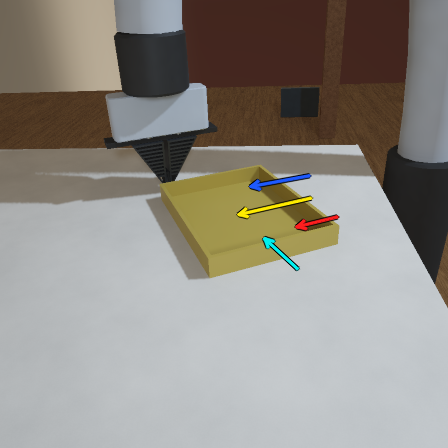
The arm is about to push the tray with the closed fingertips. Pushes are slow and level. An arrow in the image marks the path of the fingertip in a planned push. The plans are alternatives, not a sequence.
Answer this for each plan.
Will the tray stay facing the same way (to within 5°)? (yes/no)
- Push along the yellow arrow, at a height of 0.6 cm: yes
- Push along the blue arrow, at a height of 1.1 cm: no
